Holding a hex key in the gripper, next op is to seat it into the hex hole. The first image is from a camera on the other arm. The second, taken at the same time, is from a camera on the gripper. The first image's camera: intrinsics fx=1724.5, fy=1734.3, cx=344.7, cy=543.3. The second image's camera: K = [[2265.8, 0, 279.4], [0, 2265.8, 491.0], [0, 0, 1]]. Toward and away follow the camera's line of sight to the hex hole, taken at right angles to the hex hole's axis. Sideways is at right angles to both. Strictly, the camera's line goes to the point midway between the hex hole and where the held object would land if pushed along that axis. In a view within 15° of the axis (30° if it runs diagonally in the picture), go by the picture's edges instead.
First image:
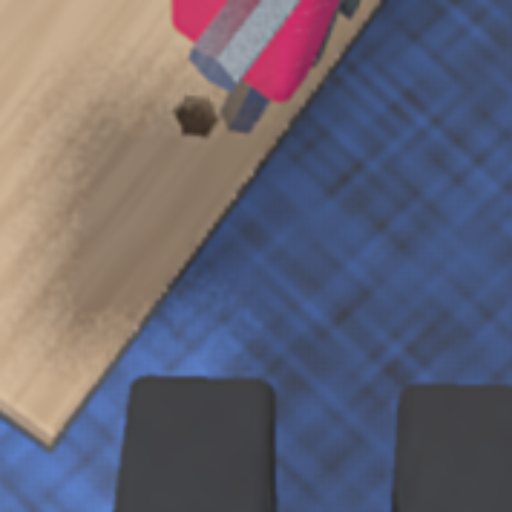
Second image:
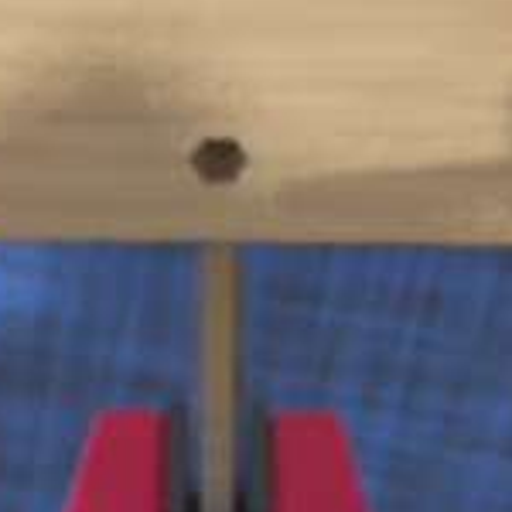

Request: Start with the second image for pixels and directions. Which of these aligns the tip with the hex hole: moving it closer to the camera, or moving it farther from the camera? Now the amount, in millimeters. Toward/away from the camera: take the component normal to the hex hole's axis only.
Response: closer, 5.1 mm
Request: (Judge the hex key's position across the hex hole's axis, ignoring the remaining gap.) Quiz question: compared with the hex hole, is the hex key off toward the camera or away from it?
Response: Away from it
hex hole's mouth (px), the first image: (196, 115)
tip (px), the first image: (239, 115)
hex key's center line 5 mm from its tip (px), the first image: (246, 102)
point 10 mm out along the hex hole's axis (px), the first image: (207, 89)
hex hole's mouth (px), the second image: (219, 162)
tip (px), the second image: (218, 259)
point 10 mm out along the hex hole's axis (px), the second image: (219, 217)
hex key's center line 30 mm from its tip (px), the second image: (217, 449)
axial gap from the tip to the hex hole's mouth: 9.9 mm
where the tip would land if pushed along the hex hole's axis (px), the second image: (218, 204)
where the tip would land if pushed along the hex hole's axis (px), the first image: (227, 139)
